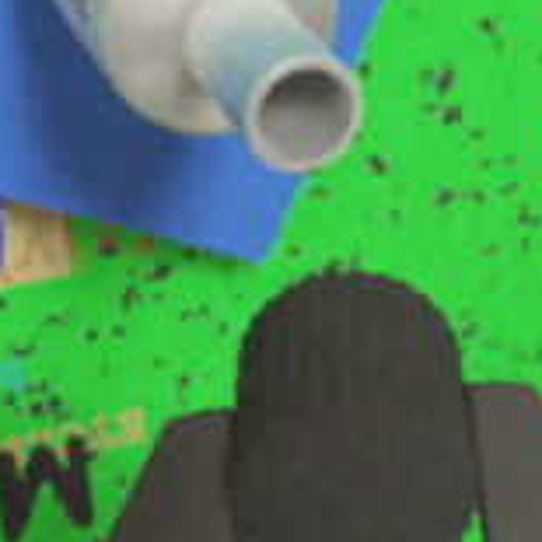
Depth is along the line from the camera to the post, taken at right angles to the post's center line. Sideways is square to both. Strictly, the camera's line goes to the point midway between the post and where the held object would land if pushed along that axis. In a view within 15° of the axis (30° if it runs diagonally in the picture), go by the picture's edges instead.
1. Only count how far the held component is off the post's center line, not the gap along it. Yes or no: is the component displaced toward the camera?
No
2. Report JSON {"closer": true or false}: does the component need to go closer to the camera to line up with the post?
{"closer": true}
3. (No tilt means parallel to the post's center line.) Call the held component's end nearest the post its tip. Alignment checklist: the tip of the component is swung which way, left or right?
right
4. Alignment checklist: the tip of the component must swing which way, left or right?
left
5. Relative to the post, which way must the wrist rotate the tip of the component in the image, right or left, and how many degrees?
Left, 17 degrees
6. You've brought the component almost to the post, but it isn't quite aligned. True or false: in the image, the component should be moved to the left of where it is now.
False
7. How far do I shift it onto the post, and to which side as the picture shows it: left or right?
9.8 mm to the right
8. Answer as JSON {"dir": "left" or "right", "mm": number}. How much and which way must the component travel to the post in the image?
{"dir": "right", "mm": 9.8}
